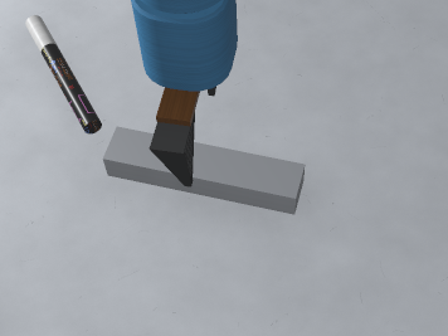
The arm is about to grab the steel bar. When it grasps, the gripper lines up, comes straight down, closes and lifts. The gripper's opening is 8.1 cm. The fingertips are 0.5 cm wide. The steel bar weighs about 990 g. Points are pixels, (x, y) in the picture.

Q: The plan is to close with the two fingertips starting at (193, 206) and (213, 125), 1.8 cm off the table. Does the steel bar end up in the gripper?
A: Yes
